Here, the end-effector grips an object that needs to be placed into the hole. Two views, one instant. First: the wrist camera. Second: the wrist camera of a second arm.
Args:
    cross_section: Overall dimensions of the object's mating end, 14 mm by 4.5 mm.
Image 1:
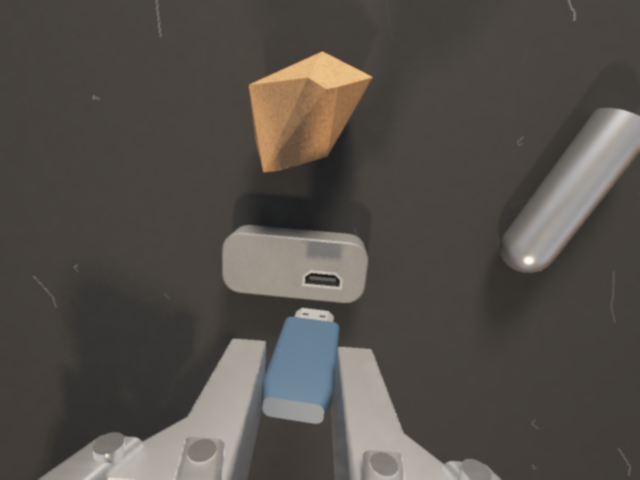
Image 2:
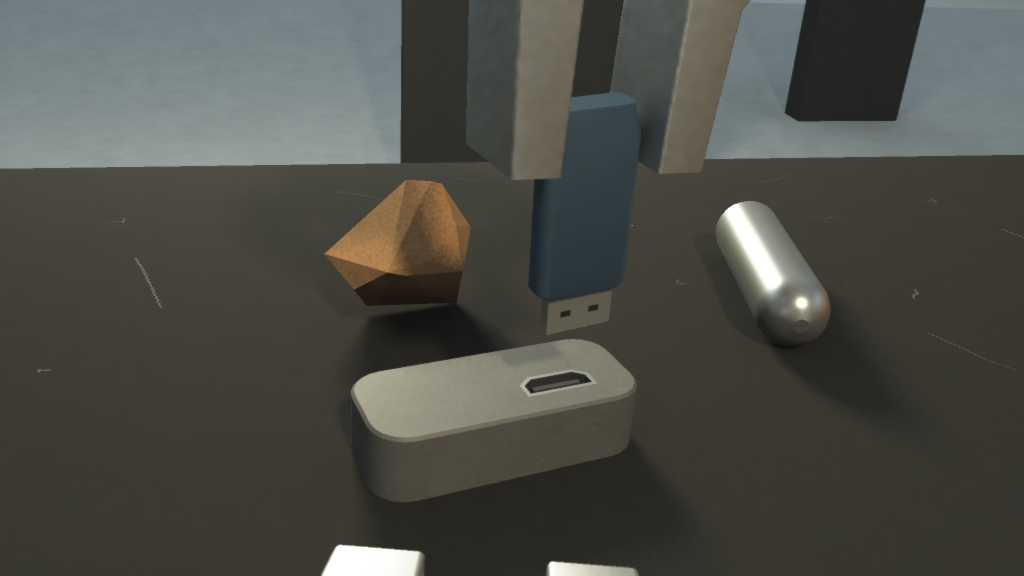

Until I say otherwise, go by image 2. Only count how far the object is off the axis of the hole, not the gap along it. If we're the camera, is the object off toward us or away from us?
toward us
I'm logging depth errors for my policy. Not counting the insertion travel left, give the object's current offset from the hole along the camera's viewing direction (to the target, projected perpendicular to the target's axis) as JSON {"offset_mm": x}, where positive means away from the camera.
{"offset_mm": -6.9}
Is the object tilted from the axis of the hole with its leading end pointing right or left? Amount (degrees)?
Right, 1 degree
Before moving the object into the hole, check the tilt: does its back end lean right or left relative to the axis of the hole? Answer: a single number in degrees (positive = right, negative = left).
-1
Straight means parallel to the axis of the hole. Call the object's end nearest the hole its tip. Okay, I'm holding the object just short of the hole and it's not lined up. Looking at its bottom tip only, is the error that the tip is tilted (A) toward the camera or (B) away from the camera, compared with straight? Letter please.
B
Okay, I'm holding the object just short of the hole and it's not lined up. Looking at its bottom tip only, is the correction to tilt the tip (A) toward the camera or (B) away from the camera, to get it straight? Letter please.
A
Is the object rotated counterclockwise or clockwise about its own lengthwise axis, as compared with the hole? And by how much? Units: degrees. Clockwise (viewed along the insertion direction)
0 degrees
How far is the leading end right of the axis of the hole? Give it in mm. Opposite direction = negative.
+2.2
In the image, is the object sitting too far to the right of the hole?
Yes
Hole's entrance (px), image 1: [322, 279]
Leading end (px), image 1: [315, 314]
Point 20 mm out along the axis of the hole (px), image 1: [320, 299]
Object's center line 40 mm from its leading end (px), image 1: [297, 391]
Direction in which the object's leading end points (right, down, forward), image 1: [0.13, -0.33, 0.94]
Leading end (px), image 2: [572, 322]
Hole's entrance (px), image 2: [556, 381]
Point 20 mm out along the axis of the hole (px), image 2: [564, 299]
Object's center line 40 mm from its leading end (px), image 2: [589, 136]
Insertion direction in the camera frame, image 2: [-0.06, 0.90, 0.44]
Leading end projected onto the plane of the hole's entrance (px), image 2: [565, 400]
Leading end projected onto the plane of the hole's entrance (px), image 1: [317, 294]
